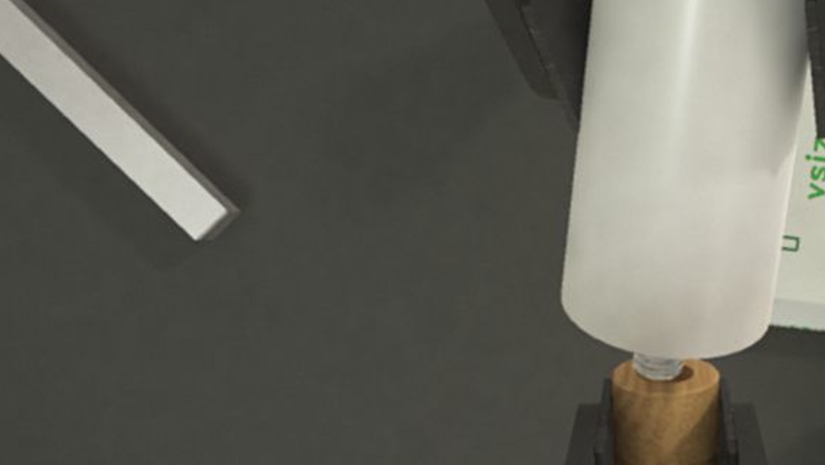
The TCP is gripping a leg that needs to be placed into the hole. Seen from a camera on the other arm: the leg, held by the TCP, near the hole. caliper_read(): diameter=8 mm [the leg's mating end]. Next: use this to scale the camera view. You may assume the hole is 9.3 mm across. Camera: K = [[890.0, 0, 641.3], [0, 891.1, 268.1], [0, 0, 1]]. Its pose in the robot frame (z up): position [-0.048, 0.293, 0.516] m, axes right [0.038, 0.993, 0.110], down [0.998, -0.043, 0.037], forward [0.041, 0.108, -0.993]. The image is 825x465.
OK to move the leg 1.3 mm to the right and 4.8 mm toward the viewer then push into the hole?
No. That move goes the wrong way. Tilt the leg's tail end 7° to the left and 12° away from the viewer, pivoting on its tip. Shift the leg 1.3 mm to the right and 4.8 mm away from the viewer. Then guide it straight in.

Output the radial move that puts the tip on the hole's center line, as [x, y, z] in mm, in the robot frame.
[-1.0, 1.9, -4.5]

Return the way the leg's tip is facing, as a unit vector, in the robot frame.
[0.90, -0.09, -0.42]

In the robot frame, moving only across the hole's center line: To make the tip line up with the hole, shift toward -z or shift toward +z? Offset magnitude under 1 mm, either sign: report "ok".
-z
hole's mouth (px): [665, 372]
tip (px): [657, 366]
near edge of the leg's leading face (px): [656, 380]
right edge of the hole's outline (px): [694, 372]
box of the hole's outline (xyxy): [637, 362, 693, 383]
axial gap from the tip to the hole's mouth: 2.9 mm
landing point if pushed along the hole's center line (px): [657, 384]
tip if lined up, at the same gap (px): [665, 355]
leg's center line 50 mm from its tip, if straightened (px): [654, 37]
